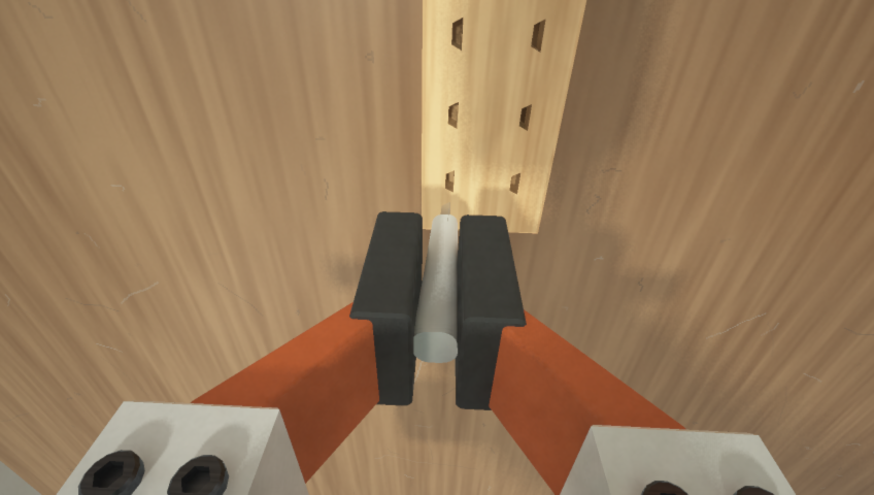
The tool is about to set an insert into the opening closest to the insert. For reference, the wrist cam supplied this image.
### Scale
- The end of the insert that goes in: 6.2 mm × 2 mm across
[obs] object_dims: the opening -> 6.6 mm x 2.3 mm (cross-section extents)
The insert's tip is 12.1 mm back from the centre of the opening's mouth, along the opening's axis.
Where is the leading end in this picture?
(446, 212)
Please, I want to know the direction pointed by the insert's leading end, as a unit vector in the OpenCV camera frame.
[0.08, -0.60, 0.80]
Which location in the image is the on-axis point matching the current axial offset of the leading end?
(449, 204)
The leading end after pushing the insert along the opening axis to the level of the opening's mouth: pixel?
(446, 189)
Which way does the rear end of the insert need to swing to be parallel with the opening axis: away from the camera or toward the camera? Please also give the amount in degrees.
toward, 1°
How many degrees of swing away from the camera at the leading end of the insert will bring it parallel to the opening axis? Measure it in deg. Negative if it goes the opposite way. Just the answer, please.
+1
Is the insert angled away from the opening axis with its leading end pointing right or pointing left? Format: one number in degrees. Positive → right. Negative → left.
+2
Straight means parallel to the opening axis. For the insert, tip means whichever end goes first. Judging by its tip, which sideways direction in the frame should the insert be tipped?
Left
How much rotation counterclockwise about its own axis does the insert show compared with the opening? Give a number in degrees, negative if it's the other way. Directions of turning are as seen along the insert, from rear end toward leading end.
+6
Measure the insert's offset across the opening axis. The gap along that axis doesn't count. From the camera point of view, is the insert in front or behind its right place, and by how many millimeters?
Behind, 2.4 mm
